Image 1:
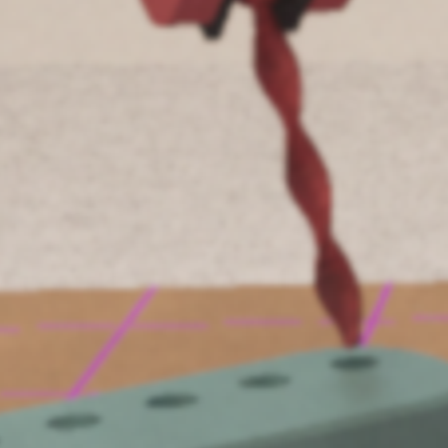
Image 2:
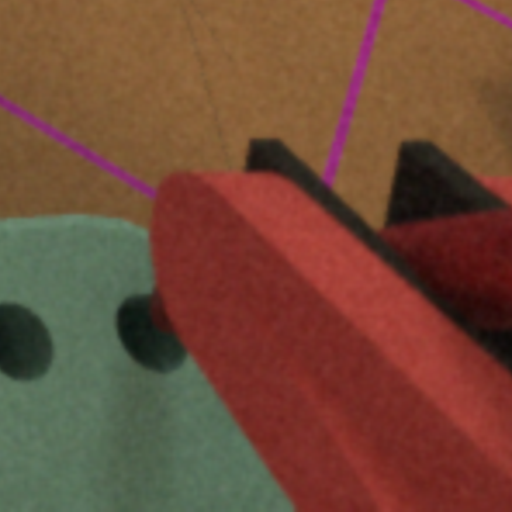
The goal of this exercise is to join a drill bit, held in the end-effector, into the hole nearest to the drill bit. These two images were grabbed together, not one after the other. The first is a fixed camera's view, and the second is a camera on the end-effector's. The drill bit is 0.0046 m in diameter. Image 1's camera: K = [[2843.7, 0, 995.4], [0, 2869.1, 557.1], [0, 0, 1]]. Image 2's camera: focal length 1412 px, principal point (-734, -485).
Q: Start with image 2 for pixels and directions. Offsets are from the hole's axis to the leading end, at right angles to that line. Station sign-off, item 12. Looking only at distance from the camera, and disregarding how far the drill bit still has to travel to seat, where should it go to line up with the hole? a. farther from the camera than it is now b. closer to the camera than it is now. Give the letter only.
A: b

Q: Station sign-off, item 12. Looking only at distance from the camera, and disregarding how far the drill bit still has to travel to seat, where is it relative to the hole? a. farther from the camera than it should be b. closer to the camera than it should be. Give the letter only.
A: a

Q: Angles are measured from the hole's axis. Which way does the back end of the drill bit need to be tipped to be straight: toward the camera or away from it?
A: The back end needs to be tipped away from the camera.

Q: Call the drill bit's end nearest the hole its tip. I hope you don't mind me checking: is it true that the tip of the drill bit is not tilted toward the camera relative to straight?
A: Yes
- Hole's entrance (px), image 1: (355, 362)
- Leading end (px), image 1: (352, 341)
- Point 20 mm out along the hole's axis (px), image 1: (340, 168)
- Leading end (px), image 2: (166, 299)
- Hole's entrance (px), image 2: (152, 332)
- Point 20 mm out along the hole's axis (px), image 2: (312, 331)
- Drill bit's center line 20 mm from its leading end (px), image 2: (261, 291)
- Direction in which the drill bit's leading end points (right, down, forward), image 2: [0.23, 0.49, 0.84]
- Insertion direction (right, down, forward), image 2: [0.03, 0.50, 0.86]
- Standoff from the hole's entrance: 2 mm
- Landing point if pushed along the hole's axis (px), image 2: (155, 300)
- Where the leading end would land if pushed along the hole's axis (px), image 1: (353, 357)
